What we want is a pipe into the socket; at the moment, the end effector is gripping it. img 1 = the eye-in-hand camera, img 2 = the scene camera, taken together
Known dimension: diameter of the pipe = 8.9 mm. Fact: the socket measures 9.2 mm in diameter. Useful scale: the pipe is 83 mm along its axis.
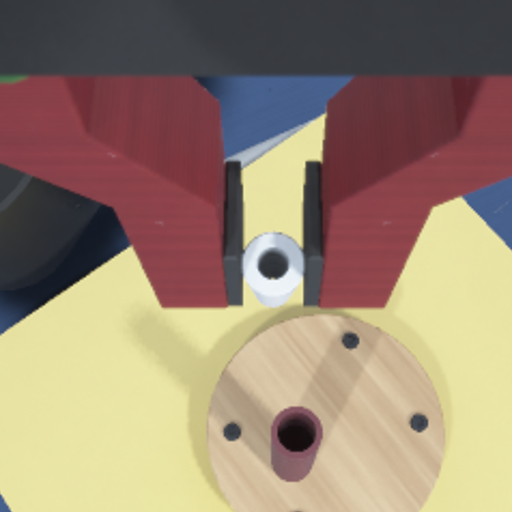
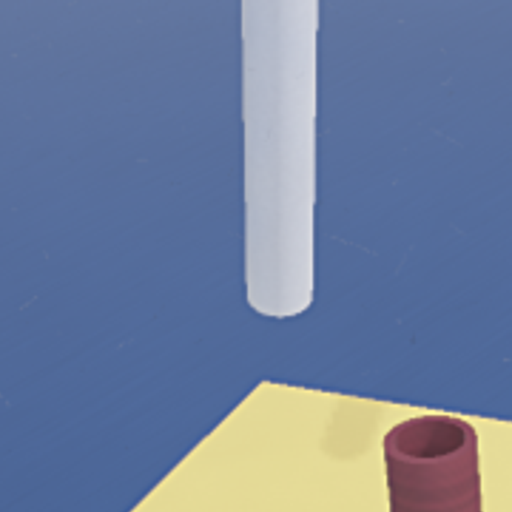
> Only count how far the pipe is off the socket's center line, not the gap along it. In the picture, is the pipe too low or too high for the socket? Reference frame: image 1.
It's too high in the picture.

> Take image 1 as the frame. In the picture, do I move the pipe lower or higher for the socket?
Move it lower in the picture.

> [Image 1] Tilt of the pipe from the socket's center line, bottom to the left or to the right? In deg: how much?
0 deg

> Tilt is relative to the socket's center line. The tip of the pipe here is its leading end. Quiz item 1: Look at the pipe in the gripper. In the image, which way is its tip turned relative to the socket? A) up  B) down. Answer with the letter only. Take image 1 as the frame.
A

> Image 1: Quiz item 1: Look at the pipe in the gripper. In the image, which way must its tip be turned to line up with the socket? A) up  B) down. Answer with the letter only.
B
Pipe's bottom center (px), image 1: (272, 288)
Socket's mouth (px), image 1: (296, 432)
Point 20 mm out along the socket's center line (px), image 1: (299, 416)
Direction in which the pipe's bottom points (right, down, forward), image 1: [0.00, 0.10, 1.00]
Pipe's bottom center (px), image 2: (279, 294)
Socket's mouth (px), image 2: (430, 439)
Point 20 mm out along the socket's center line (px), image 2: (417, 298)
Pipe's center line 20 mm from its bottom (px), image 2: (279, 177)
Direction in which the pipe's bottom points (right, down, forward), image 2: [-0.06, 0.67, 0.74]
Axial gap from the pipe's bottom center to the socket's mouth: 9 mm
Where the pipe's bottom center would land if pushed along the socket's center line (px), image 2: (287, 352)
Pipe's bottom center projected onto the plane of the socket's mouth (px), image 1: (272, 300)
